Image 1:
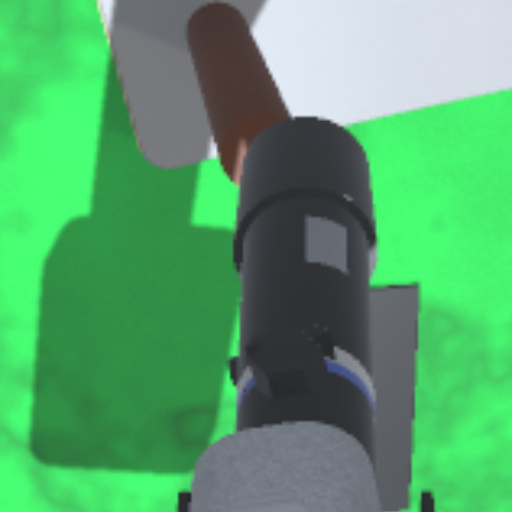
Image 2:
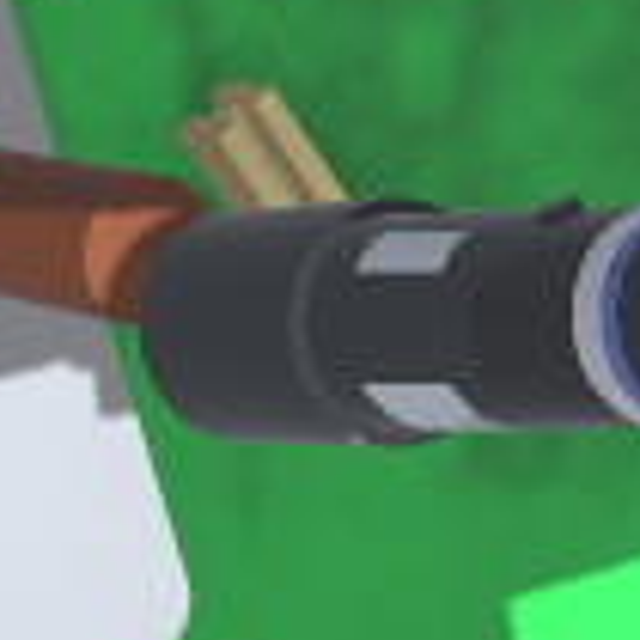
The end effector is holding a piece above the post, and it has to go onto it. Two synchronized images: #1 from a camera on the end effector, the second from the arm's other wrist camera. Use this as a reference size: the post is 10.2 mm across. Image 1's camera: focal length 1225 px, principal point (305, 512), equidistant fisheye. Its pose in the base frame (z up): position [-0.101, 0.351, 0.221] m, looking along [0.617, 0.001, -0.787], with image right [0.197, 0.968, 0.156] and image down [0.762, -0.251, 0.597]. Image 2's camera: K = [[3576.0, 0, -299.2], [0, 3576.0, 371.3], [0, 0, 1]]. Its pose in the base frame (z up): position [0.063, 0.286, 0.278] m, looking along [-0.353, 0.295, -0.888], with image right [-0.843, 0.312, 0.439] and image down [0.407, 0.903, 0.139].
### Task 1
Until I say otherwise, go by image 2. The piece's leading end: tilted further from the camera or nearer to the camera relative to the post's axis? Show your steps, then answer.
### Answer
If it were straight, the piece would be seen about 35° from end-on
It's seen about 29° from end-on
Its back end leans 35 - 29 = 6° nearer to the camera, so its leading end points further from the camera
Final answer: further
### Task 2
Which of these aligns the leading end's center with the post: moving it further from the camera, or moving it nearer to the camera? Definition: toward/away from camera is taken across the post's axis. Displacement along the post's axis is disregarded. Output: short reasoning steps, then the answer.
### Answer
Image 2: leading end at (239, 326), post at (151, 251)
Image 1: leading end at (305, 174), post at (261, 152)
Let g be the gap along the axis, d the offset away from image 2's camera, and s the offset downward in image 2
s ≈ 3.5 mm
In image 2 it looks 6.4 mm out along the axis: 0.56 g + 0.83 d - 0.01 s = 6.4
In image 1 it looks 4.0 mm out along the axis: 0.36 g - 0.72 d + 0.59 s = 4.0
Solving: g = 8.9 mm, d = 1.8 mm
Final answer: nearer
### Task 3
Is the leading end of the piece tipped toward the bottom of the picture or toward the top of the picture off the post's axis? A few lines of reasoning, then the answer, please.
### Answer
Leading end at (239, 326)
30 mm back along its center line: (507, 319)
If it were straight, that would be at (545, 394)
The difference has a component of 65.2 px toward the top of the picture
At about 17.94 px/mm, that's 65.2 / 17.94 = 3.6 mm
Its back end leans asin(3.6 / 30) = 7° that way, so its leading end points toward the bottom of the picture
Final answer: down
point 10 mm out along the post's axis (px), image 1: (272, 182)
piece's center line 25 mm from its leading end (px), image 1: (305, 282)
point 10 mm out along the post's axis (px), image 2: (238, 268)
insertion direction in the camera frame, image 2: [-0.44, -0.14, 0.89]
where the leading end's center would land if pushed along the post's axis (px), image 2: (162, 309)
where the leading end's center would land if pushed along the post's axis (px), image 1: (294, 148)
